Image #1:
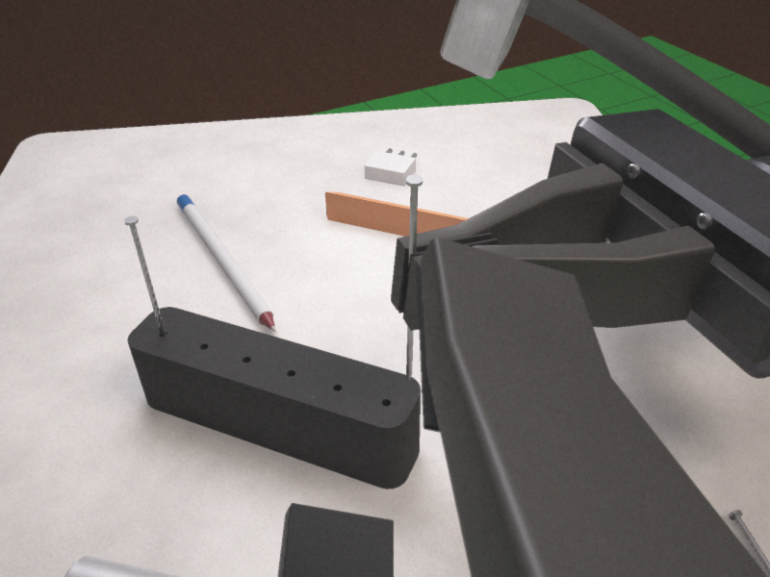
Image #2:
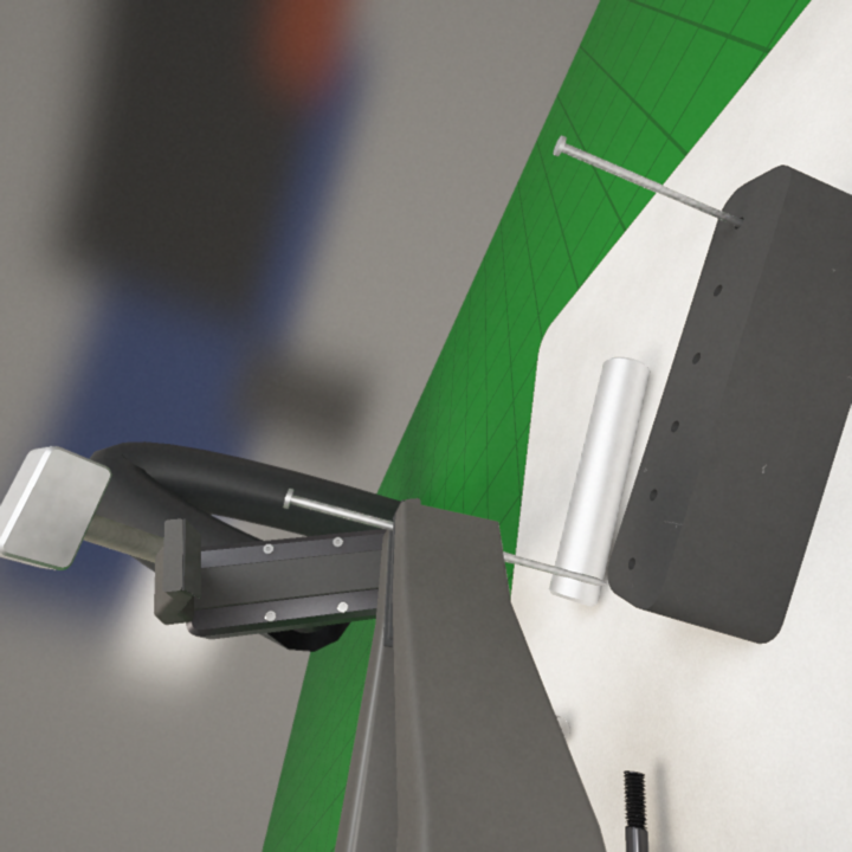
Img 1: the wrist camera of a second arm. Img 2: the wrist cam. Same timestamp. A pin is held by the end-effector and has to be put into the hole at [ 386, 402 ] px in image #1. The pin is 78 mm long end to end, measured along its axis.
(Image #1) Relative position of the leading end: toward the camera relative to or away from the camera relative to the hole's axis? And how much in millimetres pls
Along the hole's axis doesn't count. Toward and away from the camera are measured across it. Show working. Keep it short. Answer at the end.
Image #1: leading end at (409, 379), hole at (386, 402)
Image #2: leading end at (607, 584), hole at (631, 563)
Let g be the gap along the axis, d the offset away from image #1's camera, and s the offset to the right in image #1
s ≈ 7.6 mm
In image #1 it looks 7.5 mm out along the axis: 0.67 g + 0.74 d - 0.02 s = 7.5
In image #2 it looks 4.0 mm out along the axis: 0.85 g - 0.5 d - 0.15 s = 4.0
Solving: g = 7.9 mm, d = 3.2 mm
Final answer: Away, 3.2 mm

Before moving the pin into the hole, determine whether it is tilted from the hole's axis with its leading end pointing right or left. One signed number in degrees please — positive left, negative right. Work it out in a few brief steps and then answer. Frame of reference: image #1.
Leading end at (409, 379)
50 mm back along its center line: (412, 263)
If it were straight, that would be at (409, 258)
The difference has a component of 2.2 px right
At about 3.48 px/mm, that's 2.2 / 3.48 = 0.6 mm
Its rear end leans asin(0.6 / 50) = 1° that way, so its leading end points left
Final answer: 1

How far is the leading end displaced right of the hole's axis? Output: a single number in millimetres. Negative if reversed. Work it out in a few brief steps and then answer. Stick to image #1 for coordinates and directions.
Leading end at (409, 379), hole at (386, 402)
Gap along the axis ≈ 7.9 mm
Pushed straight in, it lands at (408, 395)
Its miss has a component of 22.6 px right
Scale that way ≈ 2.96 px/mm
Offset = 22.6 / 2.96 = 7.6 mm
Final answer: 7.6

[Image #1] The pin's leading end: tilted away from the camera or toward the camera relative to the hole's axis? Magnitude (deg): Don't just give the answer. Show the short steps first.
If it were straight, the pin would be seen about 44° from end-on
It's seen about 41° from end-on
Its rear end leans 44 - 41 = 3° toward the camera, so its leading end points away from the camera
Final answer: Away, 3°

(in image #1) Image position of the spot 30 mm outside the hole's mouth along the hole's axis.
(384, 337)

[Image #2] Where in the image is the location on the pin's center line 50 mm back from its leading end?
(408, 530)

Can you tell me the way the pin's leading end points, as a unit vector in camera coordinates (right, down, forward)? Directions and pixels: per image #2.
[0.95, 0.28, 0.13]

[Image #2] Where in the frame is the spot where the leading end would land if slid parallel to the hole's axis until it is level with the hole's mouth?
(636, 593)
